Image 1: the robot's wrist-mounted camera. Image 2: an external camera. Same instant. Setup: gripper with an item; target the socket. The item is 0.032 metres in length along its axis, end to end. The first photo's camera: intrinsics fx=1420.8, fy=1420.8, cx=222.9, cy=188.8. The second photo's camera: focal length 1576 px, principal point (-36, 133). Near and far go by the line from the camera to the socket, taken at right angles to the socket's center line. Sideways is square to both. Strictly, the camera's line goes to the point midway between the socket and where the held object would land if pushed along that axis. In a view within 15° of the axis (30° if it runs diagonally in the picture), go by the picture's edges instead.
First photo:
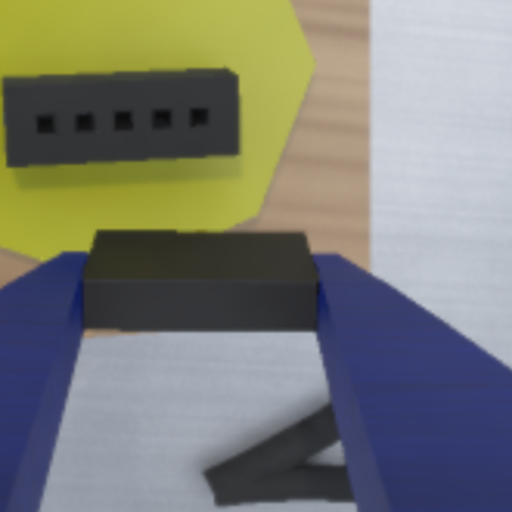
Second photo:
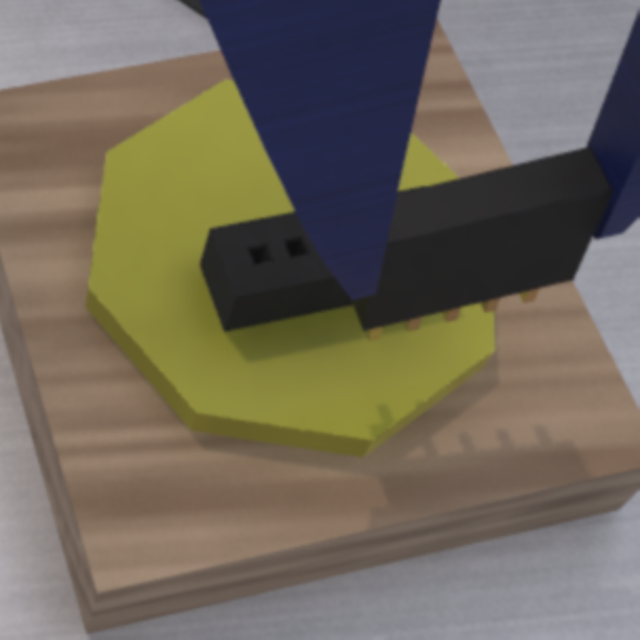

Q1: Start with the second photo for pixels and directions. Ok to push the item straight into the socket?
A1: Not yet. Tilt the item's back end 5.8 degrees right and 6.8 degrees away from the camera, pivoting on its leading end. Move the item 17.4 mm left and 4.8 mm away from the camera. Then guide it straight in.
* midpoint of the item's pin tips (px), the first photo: (200, 235)
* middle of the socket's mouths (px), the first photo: (123, 121)
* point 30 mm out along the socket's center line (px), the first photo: (150, 161)
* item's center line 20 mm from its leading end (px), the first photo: (200, 277)
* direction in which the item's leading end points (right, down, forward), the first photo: [-0.01, -0.22, 0.98]
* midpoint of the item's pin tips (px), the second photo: (449, 315)
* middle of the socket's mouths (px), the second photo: (332, 239)
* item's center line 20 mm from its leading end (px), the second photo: (471, 243)
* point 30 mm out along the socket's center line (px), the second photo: (385, 110)
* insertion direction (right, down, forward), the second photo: [-0.02, 0.57, 0.82]
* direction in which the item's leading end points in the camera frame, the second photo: [0.13, 0.52, 0.84]
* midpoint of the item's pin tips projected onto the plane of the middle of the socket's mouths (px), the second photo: (443, 326)
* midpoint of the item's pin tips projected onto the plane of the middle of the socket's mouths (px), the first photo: (197, 230)
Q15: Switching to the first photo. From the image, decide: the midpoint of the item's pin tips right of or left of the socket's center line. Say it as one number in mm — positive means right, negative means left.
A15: +9.8
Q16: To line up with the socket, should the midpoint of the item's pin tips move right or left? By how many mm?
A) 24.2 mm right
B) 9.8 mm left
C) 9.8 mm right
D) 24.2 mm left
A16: B
